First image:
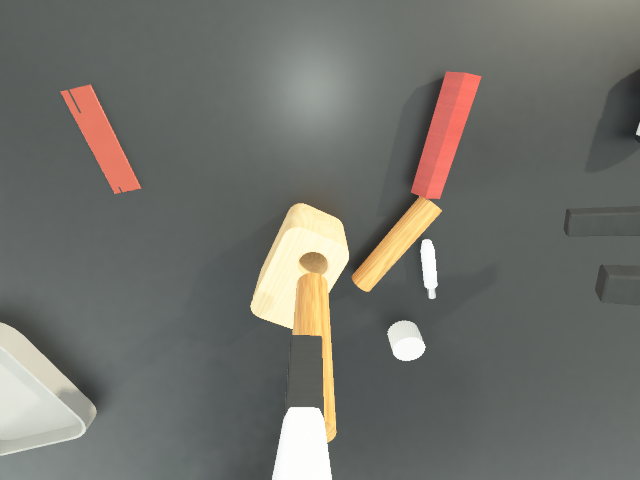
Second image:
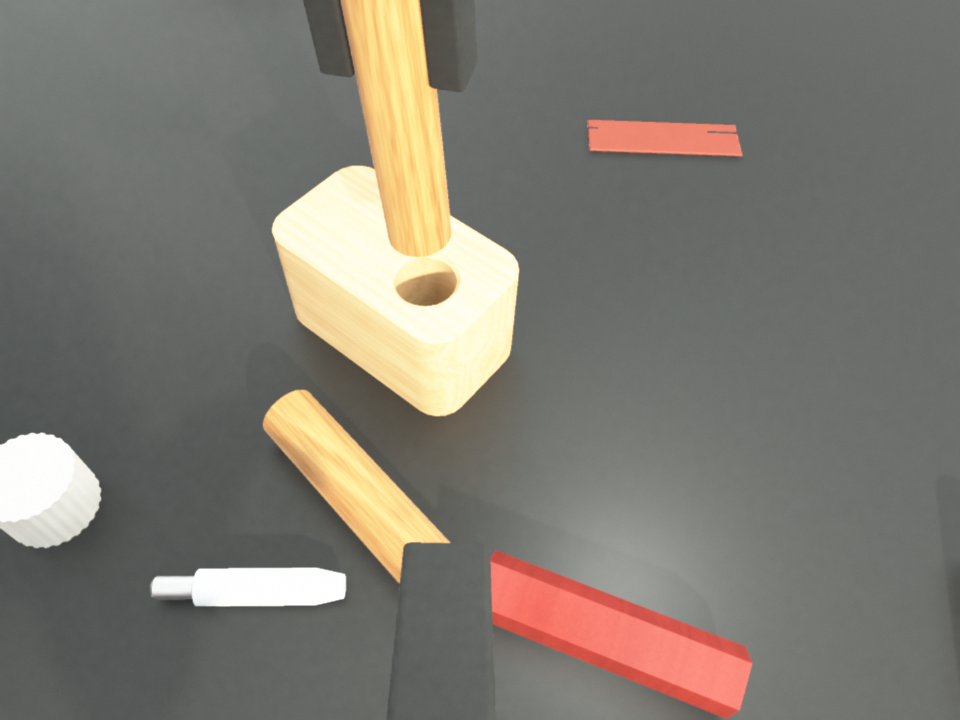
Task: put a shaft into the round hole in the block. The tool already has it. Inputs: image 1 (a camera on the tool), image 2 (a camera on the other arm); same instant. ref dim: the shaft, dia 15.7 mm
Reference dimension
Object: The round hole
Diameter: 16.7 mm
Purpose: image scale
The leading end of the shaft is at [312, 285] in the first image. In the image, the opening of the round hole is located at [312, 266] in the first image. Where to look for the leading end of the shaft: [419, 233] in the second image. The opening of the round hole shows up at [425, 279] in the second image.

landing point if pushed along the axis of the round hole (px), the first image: [312, 267]

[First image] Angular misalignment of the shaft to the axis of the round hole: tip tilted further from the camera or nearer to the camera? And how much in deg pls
nearer, 4°

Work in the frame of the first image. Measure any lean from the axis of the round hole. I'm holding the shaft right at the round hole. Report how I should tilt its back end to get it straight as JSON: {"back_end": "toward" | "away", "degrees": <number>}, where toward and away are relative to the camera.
{"back_end": "toward", "degrees": 4}

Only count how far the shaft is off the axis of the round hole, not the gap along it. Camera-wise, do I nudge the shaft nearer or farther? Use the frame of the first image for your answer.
nearer

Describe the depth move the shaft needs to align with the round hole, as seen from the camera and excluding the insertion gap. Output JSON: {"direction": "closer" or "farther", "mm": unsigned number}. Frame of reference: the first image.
{"direction": "closer", "mm": 0.9}
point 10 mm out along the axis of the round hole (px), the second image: [424, 253]
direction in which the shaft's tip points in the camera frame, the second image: [0.04, 0.57, 0.82]
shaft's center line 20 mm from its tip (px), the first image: [311, 314]
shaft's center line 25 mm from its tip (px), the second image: [407, 153]
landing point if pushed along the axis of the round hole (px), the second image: [422, 277]
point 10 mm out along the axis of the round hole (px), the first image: [312, 276]

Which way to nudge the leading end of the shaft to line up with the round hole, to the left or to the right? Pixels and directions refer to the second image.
right
